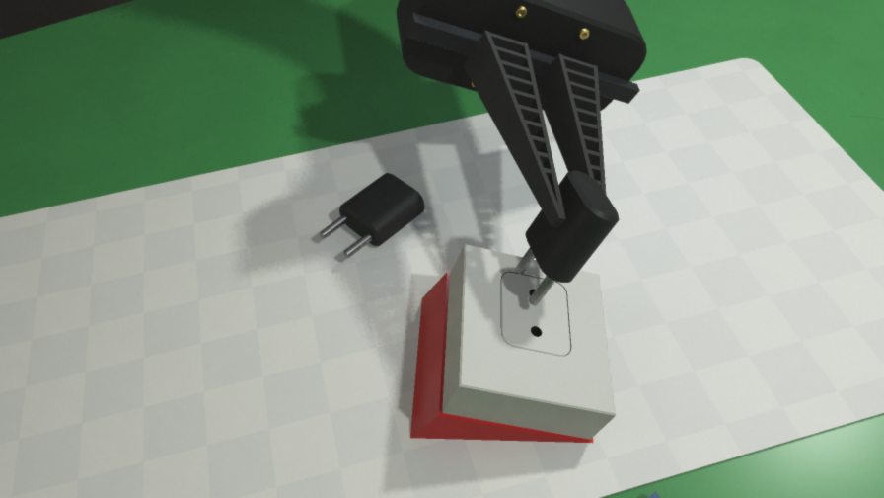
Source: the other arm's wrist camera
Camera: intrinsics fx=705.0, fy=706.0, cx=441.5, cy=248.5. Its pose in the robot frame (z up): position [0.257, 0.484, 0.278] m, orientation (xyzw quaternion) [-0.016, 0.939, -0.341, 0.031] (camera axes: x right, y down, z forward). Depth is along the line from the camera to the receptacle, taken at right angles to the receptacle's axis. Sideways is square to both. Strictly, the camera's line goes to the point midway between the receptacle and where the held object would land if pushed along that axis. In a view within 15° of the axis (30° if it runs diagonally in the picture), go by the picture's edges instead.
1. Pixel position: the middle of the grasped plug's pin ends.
(525, 286)
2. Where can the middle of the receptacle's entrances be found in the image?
(535, 312)
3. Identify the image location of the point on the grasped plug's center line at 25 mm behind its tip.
(557, 243)
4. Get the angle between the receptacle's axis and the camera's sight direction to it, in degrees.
41
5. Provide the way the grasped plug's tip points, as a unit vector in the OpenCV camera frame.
[-0.46, 0.73, 0.51]
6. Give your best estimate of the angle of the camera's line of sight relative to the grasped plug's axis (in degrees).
61
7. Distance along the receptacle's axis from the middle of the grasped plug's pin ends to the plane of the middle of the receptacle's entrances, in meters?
0.004 m
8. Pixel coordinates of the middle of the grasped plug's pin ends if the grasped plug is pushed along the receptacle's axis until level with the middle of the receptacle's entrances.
(522, 292)
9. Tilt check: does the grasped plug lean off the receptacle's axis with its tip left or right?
left
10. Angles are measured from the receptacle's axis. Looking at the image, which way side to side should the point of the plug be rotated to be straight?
Right
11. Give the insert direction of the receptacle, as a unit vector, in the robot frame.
[0.32, 0.00, -0.95]
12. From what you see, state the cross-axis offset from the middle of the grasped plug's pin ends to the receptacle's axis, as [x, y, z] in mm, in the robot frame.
[-5.5, 9.1, -1.9]
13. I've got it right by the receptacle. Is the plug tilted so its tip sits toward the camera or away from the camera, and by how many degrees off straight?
Tip toward the camera, 19°
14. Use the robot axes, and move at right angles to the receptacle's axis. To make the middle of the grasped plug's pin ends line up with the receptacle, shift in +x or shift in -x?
-x
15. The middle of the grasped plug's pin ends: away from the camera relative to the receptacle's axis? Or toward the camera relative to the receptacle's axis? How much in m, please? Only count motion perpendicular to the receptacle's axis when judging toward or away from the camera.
0.005 m away
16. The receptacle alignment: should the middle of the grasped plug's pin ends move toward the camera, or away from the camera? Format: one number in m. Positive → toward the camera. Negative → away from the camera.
0.005
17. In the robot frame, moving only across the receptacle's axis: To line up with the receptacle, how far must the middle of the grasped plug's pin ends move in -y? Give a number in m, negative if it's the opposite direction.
-0.009
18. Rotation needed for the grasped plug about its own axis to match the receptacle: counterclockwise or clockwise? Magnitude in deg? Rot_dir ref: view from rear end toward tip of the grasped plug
12° clockwise
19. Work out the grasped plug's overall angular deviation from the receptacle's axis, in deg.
19
